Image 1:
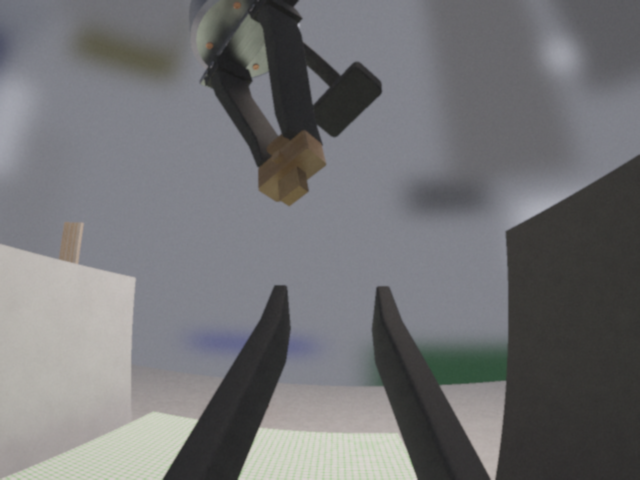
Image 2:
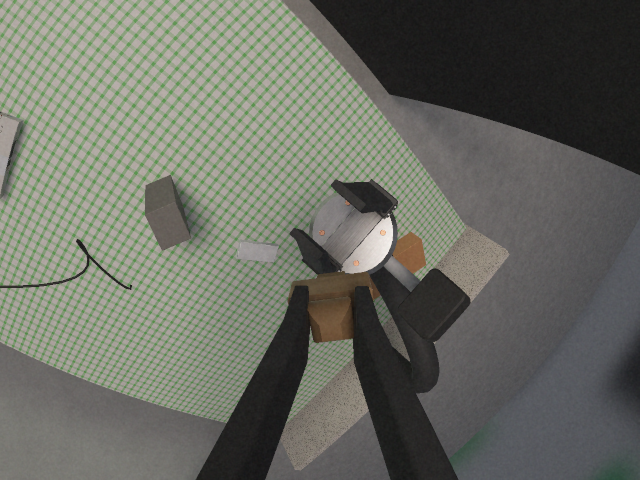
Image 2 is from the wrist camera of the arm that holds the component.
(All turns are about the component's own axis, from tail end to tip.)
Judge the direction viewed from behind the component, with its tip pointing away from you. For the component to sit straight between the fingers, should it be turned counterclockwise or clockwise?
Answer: clockwise
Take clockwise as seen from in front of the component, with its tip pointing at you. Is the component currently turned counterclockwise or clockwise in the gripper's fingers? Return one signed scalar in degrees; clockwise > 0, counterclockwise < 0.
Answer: 8.9
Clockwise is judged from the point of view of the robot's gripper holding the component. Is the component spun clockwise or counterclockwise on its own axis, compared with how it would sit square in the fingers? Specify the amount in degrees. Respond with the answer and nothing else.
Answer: counterclockwise, 8.9 degrees
